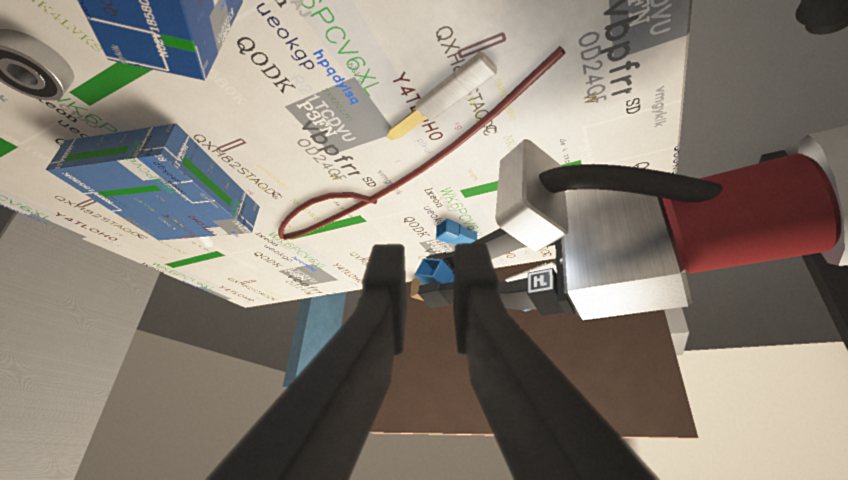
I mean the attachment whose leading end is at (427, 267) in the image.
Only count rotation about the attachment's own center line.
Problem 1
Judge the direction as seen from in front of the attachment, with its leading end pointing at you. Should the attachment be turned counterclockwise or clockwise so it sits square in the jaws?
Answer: Counterclockwise
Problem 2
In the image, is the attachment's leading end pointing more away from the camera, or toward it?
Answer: Toward
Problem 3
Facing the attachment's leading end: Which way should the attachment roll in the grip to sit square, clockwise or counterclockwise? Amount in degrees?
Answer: Counterclockwise, 20°
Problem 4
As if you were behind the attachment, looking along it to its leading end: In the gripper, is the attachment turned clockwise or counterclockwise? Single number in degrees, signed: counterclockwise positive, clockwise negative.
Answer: 20
